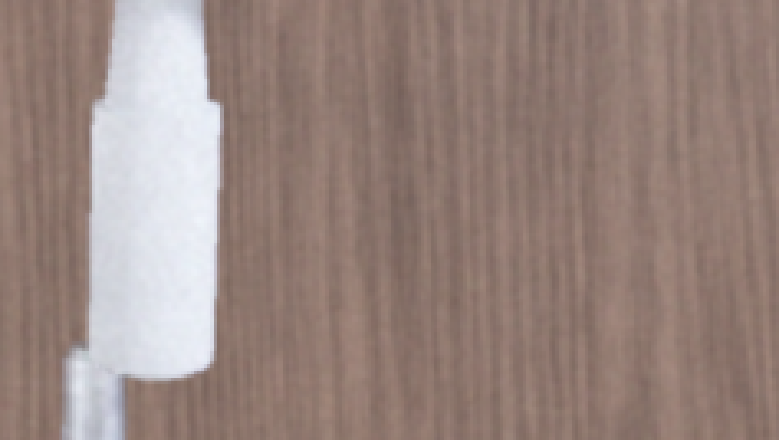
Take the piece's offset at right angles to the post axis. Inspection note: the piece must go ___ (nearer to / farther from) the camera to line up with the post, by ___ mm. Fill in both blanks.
Farther from, 6.0 mm
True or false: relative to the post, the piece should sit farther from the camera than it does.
True
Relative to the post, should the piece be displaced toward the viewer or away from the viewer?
Away from the viewer
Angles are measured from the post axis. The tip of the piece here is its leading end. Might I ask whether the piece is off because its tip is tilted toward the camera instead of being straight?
No
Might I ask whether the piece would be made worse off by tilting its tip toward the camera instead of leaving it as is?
No
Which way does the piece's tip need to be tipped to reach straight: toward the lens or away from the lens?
Toward the lens, by 5°.
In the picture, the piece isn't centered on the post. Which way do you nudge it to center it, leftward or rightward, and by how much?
Leftward, 4.3 mm
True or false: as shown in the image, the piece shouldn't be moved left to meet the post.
False
